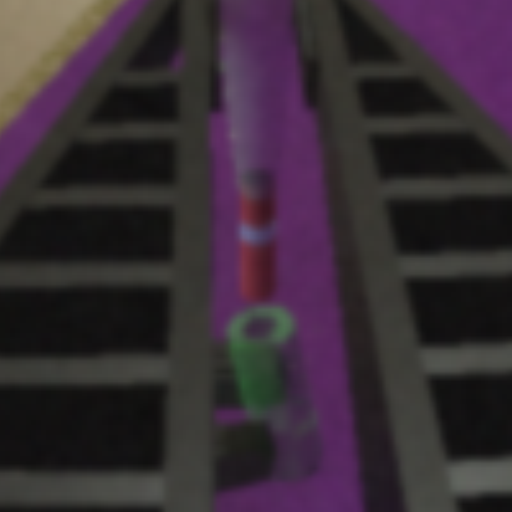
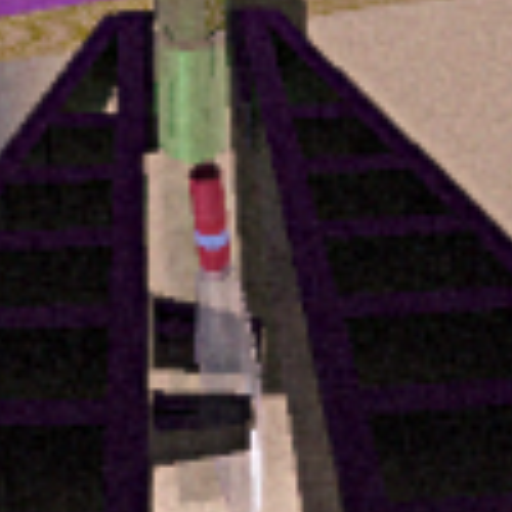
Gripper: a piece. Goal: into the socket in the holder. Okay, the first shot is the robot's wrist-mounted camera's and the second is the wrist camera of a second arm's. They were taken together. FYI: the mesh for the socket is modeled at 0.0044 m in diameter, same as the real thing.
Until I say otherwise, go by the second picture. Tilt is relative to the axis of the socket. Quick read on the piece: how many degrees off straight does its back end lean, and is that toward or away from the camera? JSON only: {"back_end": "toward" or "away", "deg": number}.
{"back_end": "away", "deg": 10}
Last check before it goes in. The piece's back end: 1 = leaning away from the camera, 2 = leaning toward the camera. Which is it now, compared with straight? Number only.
1
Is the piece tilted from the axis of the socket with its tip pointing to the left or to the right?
Left
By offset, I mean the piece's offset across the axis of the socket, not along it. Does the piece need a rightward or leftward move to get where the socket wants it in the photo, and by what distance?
Leftward, 1.3 mm
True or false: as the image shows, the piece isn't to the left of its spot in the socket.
True
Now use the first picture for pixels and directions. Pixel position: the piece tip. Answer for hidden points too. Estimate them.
x=258, y=293
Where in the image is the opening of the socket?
x=260, y=325
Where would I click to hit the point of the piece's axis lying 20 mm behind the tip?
x=257, y=140
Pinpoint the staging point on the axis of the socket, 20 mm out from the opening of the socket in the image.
x=227, y=185
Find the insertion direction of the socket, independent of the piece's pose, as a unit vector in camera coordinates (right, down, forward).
[0.22, 0.89, 0.40]
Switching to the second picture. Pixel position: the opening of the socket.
x=192, y=144
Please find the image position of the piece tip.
x=204, y=171
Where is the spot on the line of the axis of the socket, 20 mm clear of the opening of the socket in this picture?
x=195, y=292
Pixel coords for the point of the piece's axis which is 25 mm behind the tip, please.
x=223, y=325
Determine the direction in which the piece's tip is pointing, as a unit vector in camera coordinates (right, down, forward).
[-0.13, -0.82, -0.55]
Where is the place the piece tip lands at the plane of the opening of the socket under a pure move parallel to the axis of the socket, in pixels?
x=204, y=142
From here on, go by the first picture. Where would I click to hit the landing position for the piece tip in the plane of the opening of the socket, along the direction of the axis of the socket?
x=264, y=318
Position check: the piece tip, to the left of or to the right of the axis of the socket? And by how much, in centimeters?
0.06 cm right
